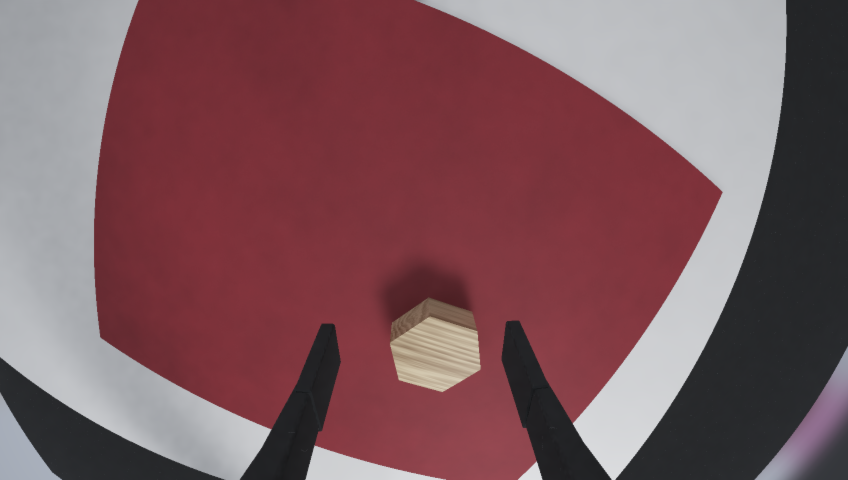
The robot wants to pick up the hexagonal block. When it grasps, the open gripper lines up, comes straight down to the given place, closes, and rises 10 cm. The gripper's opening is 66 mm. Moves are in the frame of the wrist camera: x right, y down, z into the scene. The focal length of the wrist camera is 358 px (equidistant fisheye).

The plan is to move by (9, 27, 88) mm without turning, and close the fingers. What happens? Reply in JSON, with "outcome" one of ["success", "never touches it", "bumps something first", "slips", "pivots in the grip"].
{"outcome": "success"}

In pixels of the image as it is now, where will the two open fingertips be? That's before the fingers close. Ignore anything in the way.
(385, 346) and (486, 343)
